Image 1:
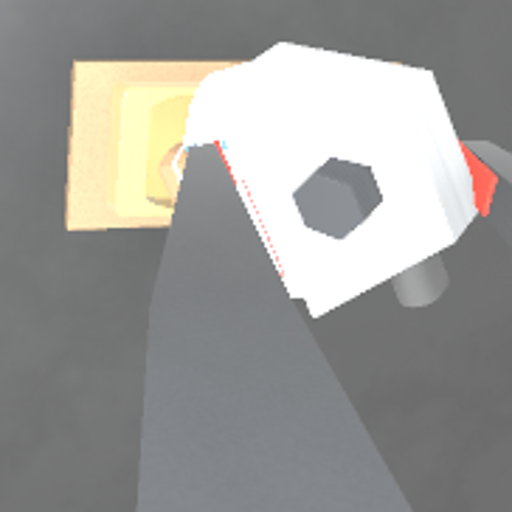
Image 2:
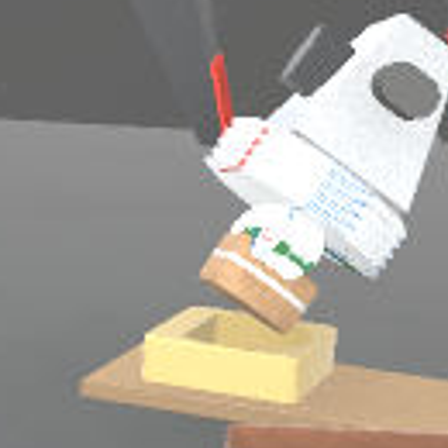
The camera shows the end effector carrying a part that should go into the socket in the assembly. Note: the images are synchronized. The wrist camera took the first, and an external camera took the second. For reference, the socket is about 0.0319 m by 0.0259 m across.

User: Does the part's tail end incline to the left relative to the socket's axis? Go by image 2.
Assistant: No
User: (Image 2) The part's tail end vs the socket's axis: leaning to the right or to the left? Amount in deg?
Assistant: Right, 29.8°
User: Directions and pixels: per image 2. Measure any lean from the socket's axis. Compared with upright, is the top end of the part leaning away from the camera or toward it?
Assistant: away
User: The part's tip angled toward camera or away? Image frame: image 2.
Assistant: toward
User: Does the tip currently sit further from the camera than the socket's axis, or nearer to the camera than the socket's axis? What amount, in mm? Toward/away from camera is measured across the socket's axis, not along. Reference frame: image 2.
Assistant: Nearer, 8.4 mm
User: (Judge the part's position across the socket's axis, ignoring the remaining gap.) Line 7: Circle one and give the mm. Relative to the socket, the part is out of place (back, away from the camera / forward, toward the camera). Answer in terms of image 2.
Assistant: Forward, toward the camera, 8.4 mm
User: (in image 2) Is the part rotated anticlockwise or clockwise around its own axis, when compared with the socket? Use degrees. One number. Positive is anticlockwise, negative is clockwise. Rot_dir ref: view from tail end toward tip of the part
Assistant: 23.0
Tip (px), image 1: (191, 193)
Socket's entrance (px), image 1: (182, 152)
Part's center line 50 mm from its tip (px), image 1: (364, 167)
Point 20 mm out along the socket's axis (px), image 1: (213, 174)
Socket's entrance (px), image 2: (242, 330)
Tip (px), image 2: (234, 299)
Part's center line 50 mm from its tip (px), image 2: (368, 107)
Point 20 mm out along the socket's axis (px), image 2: (251, 241)
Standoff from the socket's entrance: 8.7 mm
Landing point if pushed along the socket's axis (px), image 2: (230, 338)
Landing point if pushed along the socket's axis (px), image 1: (179, 183)
